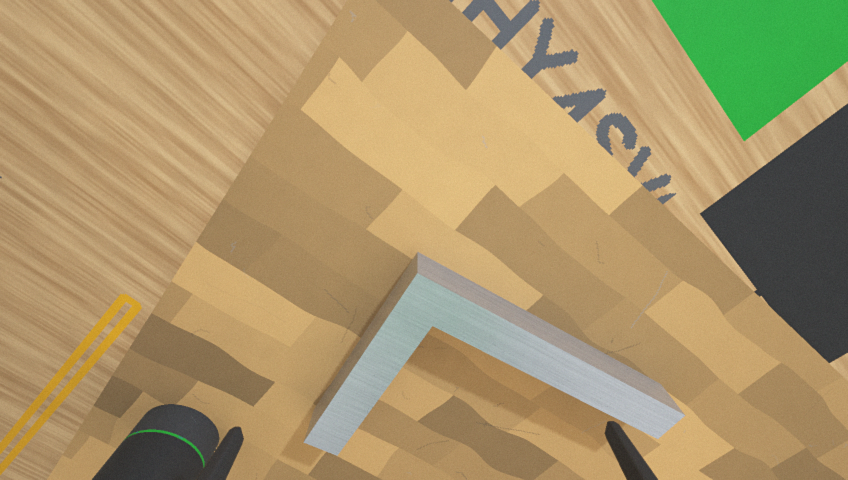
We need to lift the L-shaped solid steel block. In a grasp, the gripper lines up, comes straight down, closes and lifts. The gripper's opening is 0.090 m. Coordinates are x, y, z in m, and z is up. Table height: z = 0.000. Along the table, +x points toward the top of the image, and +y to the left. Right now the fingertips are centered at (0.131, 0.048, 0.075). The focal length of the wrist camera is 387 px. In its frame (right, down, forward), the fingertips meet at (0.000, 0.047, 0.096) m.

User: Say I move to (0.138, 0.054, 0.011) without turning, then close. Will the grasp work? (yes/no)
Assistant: no

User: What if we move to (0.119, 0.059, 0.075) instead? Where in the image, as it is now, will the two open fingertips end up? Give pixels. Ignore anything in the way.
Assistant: (208, 467) and (555, 461)

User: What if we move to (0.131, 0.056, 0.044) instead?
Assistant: (260, 349) and (538, 345)

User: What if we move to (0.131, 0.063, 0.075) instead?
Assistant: (181, 433) and (545, 428)
